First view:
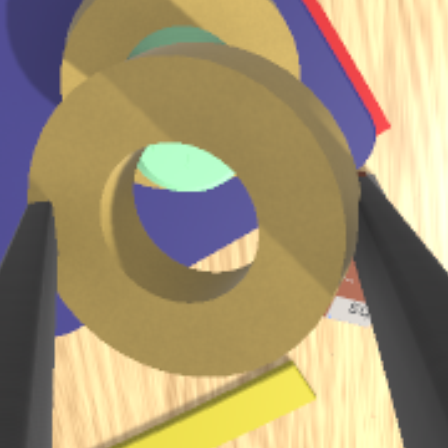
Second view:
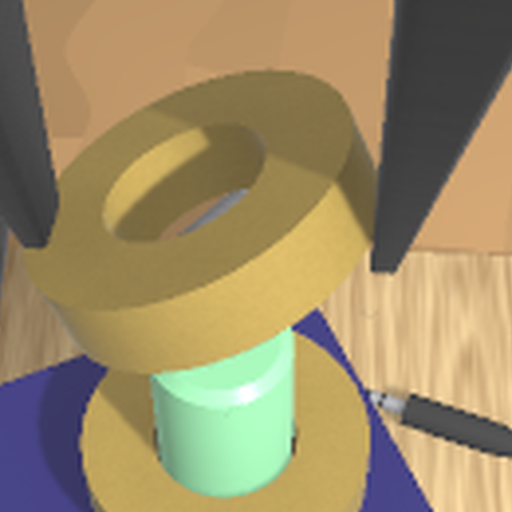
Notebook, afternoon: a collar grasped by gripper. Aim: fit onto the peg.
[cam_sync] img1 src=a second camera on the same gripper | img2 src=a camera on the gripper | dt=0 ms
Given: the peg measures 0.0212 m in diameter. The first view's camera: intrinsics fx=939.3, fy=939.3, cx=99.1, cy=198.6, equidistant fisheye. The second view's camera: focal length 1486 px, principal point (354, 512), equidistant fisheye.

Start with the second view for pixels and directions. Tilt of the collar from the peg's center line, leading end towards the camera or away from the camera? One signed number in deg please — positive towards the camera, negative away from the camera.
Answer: +14

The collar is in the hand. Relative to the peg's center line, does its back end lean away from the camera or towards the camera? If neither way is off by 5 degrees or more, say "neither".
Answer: Away

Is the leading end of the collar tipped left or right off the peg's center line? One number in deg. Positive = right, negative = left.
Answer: +22
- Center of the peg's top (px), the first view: (191, 139)
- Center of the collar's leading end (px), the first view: (205, 198)
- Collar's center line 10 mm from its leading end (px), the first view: (180, 221)
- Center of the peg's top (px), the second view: (219, 338)
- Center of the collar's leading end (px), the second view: (219, 246)
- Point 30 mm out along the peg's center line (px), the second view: (213, 200)
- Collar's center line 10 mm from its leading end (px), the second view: (187, 189)
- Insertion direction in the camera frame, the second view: [-0.05, 0.48, 0.88]
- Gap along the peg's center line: 21 mm
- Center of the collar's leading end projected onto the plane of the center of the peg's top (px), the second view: (224, 338)
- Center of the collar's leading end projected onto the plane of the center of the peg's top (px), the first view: (194, 139)

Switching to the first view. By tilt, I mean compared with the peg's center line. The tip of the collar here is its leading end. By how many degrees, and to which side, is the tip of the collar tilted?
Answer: 22° to the right

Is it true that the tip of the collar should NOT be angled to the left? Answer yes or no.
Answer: no
